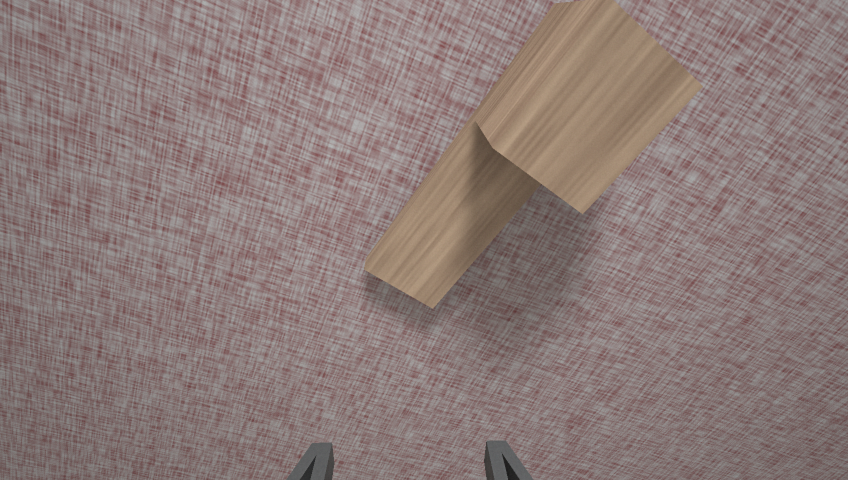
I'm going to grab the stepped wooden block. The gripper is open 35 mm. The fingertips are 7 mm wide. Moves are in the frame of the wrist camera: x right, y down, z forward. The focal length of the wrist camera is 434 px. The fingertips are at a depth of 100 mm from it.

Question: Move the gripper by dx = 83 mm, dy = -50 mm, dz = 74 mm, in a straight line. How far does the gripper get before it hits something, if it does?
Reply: All the way

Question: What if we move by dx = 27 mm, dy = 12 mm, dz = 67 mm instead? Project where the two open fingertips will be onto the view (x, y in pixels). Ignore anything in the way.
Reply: [440, 398] and [531, 397]

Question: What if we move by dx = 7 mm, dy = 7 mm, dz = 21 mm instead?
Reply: [374, 440] and [498, 438]
